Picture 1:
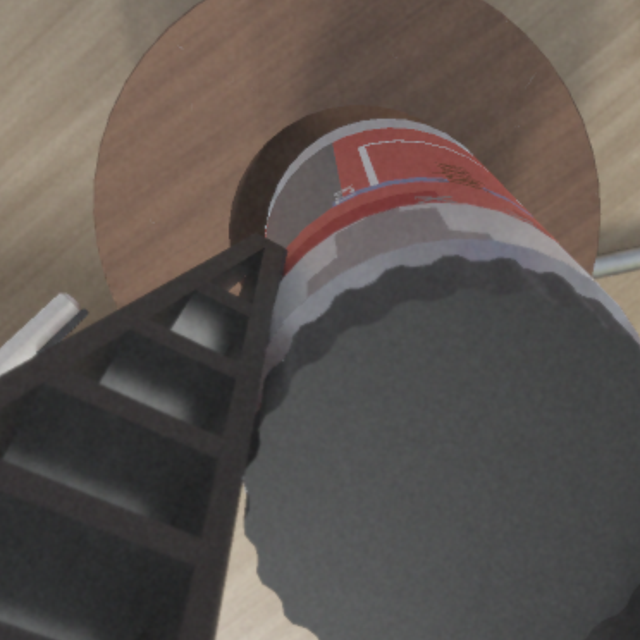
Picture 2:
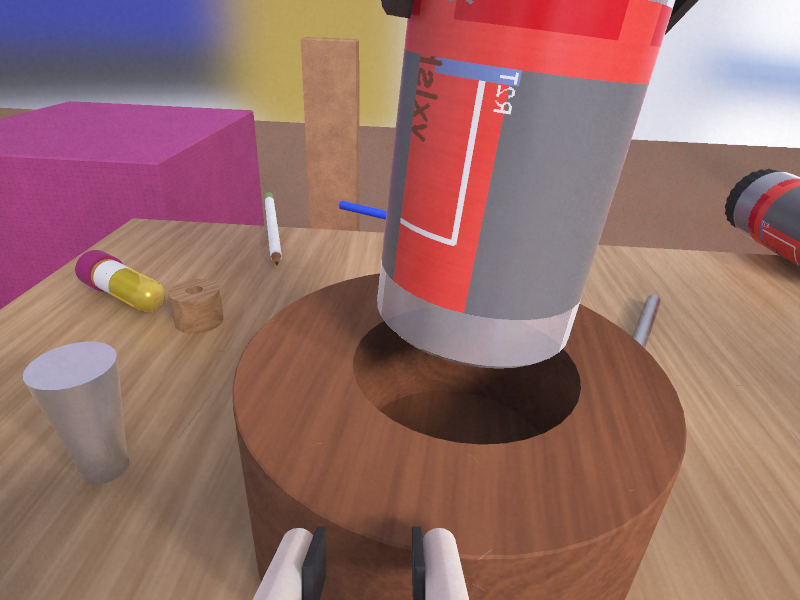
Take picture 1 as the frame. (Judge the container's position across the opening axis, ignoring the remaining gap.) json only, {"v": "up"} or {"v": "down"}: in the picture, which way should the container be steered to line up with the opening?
{"v": "down"}
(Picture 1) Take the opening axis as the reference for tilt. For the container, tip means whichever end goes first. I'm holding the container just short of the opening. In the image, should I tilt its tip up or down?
Down
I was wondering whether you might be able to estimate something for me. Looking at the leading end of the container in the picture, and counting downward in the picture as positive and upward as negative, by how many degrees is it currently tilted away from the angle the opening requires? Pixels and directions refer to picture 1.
-2°
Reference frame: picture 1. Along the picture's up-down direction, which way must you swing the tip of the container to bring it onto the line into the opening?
Downward
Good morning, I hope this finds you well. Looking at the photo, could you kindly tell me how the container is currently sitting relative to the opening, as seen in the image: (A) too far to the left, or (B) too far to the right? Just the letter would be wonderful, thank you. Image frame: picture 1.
B
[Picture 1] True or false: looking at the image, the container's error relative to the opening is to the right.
True
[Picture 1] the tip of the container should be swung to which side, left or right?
right
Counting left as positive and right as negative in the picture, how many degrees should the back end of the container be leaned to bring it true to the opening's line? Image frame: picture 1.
4°
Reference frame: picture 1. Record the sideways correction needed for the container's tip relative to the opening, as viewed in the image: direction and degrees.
Right, 4°
